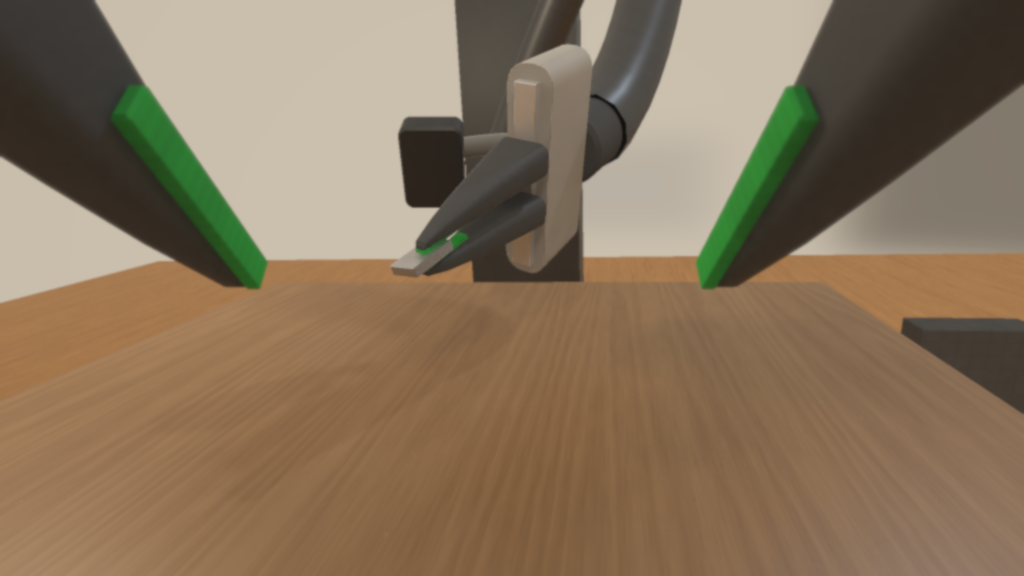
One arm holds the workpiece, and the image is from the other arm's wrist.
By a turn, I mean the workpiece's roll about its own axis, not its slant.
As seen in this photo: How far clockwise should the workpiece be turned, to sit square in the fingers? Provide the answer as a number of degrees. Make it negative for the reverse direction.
+13
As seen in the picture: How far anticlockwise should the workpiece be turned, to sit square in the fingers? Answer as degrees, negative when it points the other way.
-13
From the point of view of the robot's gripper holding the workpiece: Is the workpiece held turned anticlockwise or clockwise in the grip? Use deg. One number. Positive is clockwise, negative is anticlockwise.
+13
